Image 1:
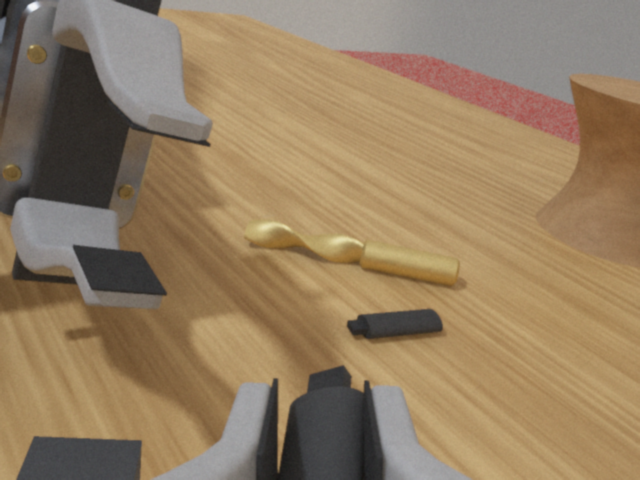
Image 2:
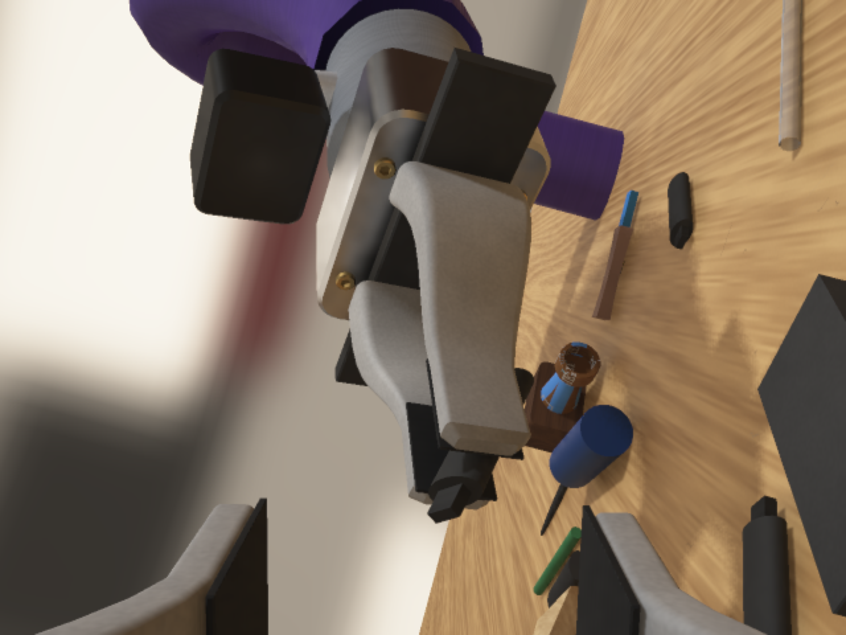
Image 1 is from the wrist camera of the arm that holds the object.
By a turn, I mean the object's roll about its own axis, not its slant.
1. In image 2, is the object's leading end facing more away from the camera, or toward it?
toward

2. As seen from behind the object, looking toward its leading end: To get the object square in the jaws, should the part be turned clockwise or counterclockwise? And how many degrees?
clockwise, 29°

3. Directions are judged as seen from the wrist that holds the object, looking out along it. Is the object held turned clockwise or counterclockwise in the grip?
counterclockwise

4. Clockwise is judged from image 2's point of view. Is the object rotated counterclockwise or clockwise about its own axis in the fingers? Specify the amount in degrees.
clockwise, 29°
